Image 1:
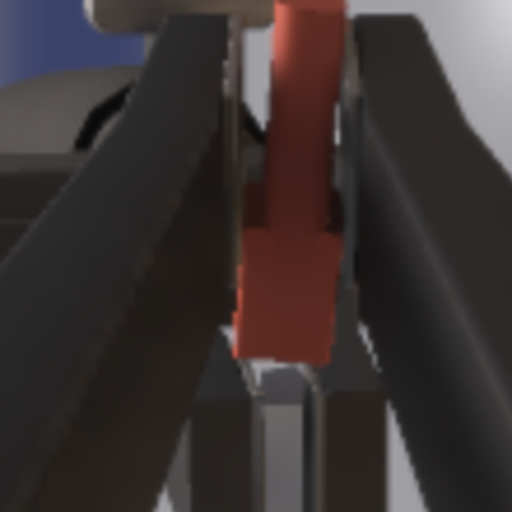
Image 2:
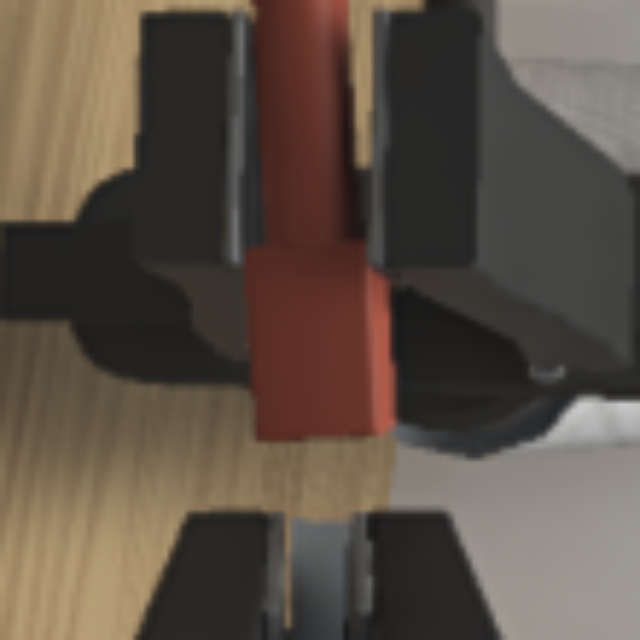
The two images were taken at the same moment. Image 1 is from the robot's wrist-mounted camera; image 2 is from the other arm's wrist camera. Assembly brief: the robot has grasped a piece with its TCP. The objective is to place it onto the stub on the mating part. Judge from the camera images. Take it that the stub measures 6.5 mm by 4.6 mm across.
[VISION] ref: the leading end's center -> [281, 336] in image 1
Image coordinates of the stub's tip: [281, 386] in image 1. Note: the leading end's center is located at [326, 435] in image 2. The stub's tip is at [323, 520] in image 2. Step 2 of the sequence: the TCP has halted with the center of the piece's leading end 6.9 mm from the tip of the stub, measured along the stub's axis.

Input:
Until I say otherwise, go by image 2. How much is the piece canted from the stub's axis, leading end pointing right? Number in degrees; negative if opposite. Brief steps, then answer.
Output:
Leading end at [326, 435]
30 mm back along its center line: [305, 70]
If it were straight, that would be at [339, 78]
The difference has a component of 33.8 px left
At about 12.2 px/mm, that's 33.8 / 12.2 = 2.8 mm
Its tail end leans asin(2.8 / 30) = 5° that way, so its leading end points right
Answer: 5
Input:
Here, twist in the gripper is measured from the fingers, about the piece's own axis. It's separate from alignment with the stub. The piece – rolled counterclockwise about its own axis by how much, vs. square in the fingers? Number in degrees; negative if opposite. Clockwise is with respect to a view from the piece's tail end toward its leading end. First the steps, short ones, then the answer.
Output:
Across its leading end, its midline runs from [265, 438] to [388, 432]
Square in the fingers, that would run from [265, 438] to [388, 432]
So it's rolled about 0°
Answer: 0
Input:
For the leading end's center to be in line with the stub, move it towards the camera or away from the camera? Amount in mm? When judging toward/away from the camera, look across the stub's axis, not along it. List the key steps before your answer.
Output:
Image 2: leading end at [326, 435], stub at [323, 520]
Image 1: leading end at [281, 336], stub at [281, 386]
Let g be the gap along the axis, d the offset away from image 2's camera, and s the offset to the right in image 2
s ≈ 0.0 mm
In image 2 it looks 6.9 mm out along the axis: 1.0 g - 0.01 d = 6.9
In image 1 it looks 5.5 mm out along the axis: 0.79 g - 0.61 d - 0.08 s = 5.5
Solving: g = 6.9 mm, d = -0.1 mm
Answer: away, 0.1 mm
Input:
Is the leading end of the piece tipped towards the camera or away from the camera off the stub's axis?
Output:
away
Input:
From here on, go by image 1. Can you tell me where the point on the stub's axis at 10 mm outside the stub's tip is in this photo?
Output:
[281, 312]
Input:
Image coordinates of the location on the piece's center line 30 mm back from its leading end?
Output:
[304, 71]
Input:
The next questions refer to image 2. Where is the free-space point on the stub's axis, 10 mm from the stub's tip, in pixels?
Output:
[328, 398]
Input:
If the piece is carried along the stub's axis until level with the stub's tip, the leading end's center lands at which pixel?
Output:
[323, 520]
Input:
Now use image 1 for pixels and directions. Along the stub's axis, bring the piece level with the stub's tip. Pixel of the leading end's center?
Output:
[281, 386]
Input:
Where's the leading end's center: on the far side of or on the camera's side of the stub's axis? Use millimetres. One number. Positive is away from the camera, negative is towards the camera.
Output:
0.1
